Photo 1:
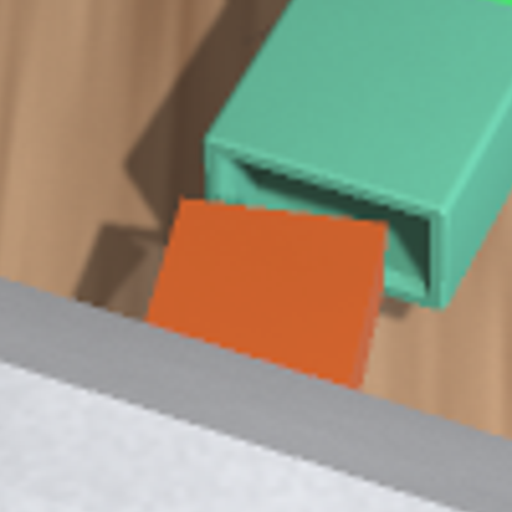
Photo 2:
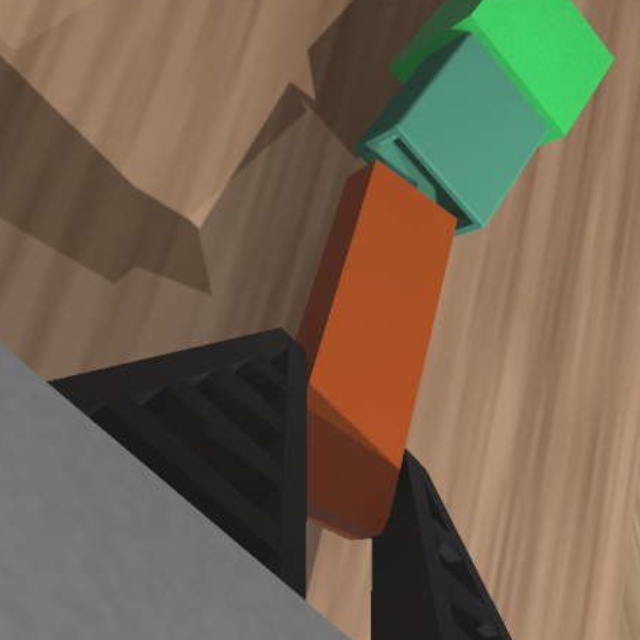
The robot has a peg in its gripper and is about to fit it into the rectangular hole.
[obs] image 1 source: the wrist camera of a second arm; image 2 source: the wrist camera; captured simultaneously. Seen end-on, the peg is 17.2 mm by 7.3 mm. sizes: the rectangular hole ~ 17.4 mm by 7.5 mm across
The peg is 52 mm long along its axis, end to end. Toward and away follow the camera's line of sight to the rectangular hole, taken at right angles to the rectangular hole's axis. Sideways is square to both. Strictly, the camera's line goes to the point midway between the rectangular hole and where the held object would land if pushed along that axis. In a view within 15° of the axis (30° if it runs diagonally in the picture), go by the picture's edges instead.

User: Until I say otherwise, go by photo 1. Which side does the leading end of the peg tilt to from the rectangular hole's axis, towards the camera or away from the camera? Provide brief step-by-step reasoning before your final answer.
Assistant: Leading end at (282, 246)
10 mm back along its center line: (263, 319)
If it were straight, that would be at (234, 328)
The difference has a component of 18.6 px towards the camera
At about 7.6 px/mm, that's 18.6 / 7.6 = 2.4 mm
Its rear end leans asin(2.4 / 10) = 14° that way, so its leading end points away from the camera
Answer: Away
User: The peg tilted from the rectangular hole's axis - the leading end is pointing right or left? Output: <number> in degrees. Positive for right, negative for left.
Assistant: -10
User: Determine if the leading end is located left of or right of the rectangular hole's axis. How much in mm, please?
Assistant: Left, 2.1 mm
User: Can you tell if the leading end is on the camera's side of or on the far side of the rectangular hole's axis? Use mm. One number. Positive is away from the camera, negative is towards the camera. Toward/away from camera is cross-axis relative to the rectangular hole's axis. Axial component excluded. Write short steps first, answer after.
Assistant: Photo 1: leading end at (282, 246), rectangular hole at (323, 227)
Photo 2: leading end at (402, 198), rectangular hole at (417, 187)
Let g be the gap along the axis, d the offset away from photo 1's camera, and s the offset to the right in photo 1
s ≈ -2.1 mm
In photo 1 it looks 3.1 mm out along the axis: 0.77 g + 0.64 d = 3.1
In photo 2 it looks -0.9 mm across the axis (right is positive): -0.67 d + 0.74 s = -0.9
Solving: g = 4.8 mm, d = -1.0 mm
Answer: -1.0
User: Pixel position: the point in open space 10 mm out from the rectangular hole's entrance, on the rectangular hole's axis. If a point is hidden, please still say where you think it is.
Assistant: (276, 307)
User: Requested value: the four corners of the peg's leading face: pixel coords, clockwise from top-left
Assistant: (181, 198), (386, 223), (382, 294), (181, 269)
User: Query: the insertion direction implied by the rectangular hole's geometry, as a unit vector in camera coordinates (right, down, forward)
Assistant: [0.39, -0.77, 0.51]
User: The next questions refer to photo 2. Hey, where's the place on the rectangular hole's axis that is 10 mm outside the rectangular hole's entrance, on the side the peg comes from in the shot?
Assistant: (386, 230)
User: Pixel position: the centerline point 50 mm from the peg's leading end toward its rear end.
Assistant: (320, 500)
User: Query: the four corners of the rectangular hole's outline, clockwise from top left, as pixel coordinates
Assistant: (369, 154), (396, 141), (466, 220), (437, 230)
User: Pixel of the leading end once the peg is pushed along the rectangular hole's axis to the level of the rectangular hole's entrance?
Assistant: (417, 177)
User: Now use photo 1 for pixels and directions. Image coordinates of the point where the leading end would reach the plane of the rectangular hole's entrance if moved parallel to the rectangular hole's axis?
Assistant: (306, 207)
